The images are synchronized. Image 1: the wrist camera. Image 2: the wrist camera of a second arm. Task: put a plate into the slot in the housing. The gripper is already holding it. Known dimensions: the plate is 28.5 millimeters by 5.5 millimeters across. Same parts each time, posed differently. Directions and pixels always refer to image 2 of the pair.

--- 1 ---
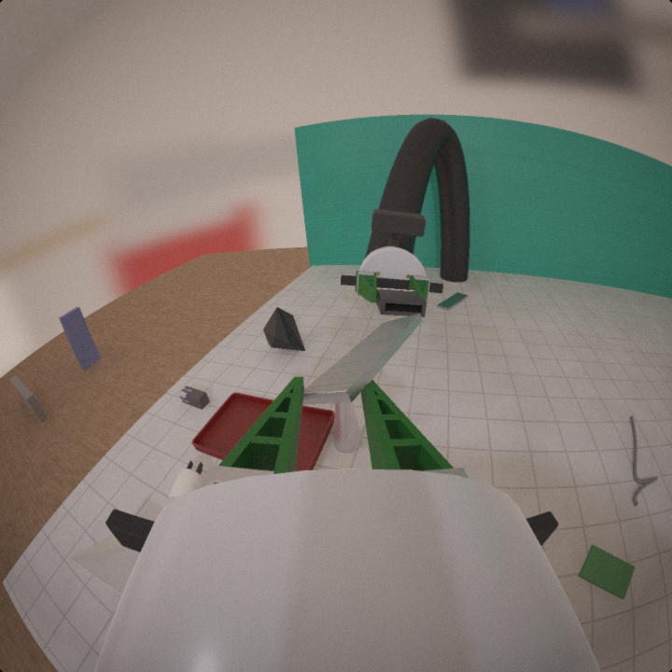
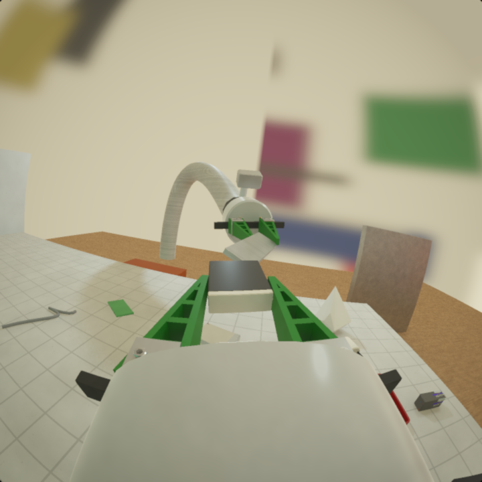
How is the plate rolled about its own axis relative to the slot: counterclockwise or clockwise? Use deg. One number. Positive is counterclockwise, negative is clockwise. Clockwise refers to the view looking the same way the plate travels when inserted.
27

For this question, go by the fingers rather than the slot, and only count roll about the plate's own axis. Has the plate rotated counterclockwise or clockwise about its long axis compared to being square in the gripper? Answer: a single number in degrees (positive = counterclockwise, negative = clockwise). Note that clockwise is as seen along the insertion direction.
29

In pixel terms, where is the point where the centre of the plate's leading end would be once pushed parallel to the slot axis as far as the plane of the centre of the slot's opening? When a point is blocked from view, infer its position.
(240, 272)

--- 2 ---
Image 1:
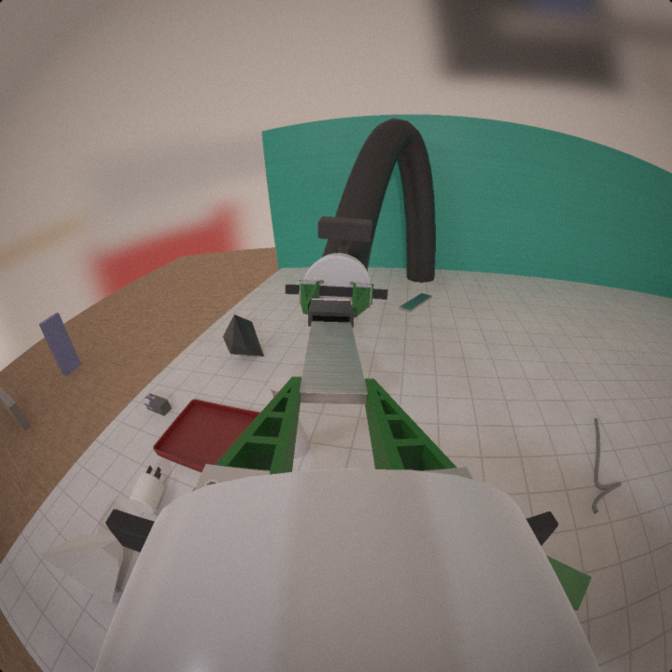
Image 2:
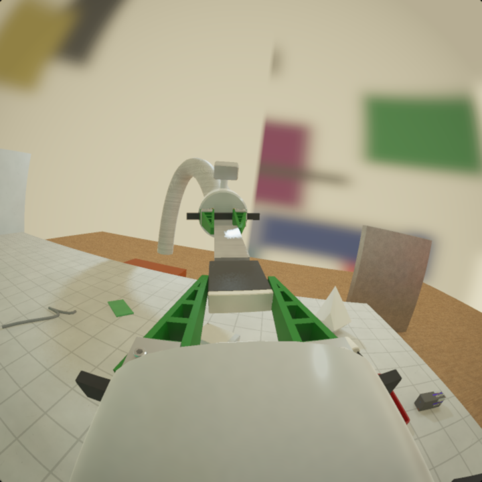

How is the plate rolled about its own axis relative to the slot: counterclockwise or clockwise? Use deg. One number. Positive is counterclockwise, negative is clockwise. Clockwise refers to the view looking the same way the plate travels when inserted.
0

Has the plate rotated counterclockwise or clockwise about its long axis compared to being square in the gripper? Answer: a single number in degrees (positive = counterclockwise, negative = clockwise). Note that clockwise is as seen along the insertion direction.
0

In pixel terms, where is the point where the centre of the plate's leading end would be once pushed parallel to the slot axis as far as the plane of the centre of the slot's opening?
(233, 268)
